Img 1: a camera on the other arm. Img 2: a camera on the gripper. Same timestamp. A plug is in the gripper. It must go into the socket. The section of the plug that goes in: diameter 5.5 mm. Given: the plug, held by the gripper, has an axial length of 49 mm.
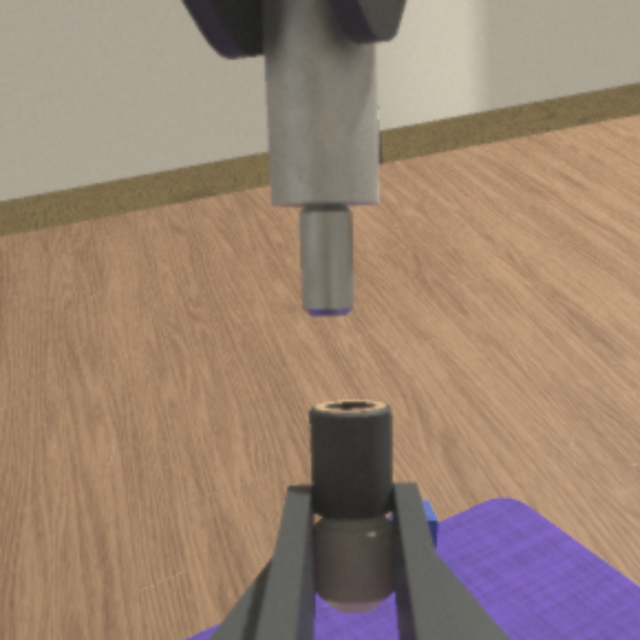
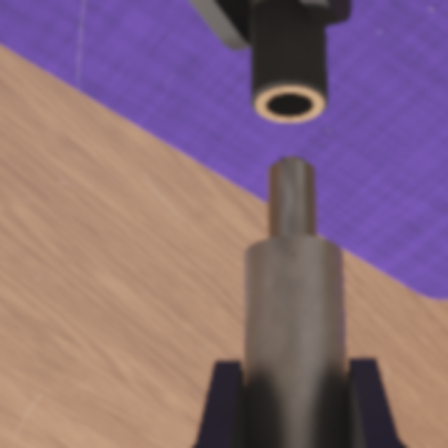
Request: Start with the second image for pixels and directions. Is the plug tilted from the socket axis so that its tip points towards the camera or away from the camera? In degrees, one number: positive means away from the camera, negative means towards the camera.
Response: 0

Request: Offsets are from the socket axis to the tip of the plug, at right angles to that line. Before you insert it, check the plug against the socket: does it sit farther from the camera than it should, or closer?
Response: Closer

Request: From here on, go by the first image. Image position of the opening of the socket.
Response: (350, 406)

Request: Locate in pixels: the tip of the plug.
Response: (328, 315)

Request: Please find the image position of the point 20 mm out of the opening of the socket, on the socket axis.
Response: (345, 219)

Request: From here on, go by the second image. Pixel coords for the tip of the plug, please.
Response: (291, 163)

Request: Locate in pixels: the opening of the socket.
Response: (289, 104)

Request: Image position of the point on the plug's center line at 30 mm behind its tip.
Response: (296, 423)

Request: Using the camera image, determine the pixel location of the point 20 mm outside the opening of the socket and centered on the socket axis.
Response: (293, 261)

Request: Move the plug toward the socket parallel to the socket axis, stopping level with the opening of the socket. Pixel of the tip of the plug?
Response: (289, 82)

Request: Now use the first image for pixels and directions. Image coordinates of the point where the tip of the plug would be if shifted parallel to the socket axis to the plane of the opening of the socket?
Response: (331, 413)
